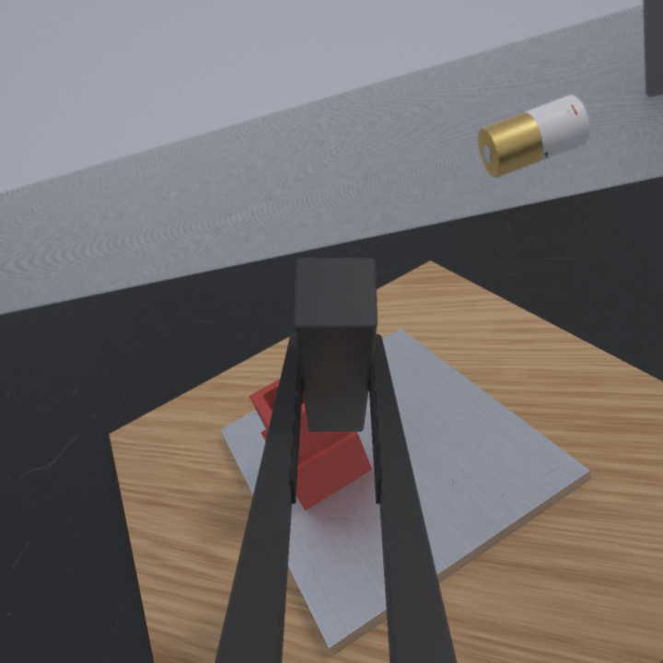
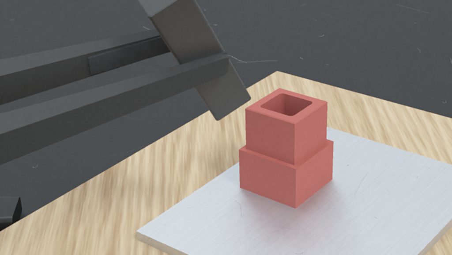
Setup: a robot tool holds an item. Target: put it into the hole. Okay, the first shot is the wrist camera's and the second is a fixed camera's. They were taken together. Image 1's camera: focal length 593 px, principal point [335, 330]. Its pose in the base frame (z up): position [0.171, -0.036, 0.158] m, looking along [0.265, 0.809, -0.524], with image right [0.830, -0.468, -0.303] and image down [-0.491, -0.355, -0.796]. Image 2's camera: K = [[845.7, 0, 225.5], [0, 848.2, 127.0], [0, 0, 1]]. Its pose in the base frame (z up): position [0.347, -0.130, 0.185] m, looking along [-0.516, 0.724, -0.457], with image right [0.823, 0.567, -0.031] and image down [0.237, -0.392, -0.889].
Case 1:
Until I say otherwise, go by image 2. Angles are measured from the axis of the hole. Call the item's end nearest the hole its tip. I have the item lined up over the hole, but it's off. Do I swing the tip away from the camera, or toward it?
Toward the camera.

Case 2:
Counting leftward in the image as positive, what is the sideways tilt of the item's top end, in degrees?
17.7°

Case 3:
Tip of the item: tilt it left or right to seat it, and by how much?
Left by 17.7°

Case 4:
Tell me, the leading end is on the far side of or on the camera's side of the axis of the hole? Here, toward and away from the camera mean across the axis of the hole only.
Camera's side

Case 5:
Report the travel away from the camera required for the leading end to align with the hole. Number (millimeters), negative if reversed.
+36

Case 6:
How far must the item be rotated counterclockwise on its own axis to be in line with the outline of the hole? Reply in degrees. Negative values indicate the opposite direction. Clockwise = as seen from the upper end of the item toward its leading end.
+30.6

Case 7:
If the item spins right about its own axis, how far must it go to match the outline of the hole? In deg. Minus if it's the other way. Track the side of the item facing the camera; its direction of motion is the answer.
+30.6

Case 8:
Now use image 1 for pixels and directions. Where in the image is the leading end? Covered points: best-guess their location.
[335, 405]

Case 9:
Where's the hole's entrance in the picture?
[289, 394]

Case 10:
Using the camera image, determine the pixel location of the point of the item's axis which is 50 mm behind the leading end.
[335, 303]

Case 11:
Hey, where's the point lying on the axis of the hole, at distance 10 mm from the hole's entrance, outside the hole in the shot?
[278, 371]

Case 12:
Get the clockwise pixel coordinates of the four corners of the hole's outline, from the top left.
[261, 395], [301, 373], [319, 394], [276, 418]

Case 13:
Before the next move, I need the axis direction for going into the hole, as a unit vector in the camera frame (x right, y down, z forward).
[0.30, 0.80, 0.52]

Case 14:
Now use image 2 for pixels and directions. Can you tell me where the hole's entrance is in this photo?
[286, 104]

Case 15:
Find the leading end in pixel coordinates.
[225, 97]

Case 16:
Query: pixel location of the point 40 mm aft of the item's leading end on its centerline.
[179, 21]

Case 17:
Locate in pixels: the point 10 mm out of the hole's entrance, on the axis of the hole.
[286, 80]

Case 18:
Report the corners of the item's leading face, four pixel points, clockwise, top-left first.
[200, 96], [234, 73], [252, 99], [217, 122]

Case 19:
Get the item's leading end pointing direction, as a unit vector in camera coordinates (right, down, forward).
[0.34, 0.53, 0.78]

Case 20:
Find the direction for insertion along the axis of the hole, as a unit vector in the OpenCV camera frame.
[0.03, 0.89, 0.46]

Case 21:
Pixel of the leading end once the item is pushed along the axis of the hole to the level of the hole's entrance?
[227, 151]

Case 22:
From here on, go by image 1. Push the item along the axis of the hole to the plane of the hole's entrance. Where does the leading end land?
[358, 460]

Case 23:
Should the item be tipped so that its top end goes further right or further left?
left

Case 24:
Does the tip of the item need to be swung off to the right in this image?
Yes.

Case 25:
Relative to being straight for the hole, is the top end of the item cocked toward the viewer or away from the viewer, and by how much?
Toward the viewer, 32.8°

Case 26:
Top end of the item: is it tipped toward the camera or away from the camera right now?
toward
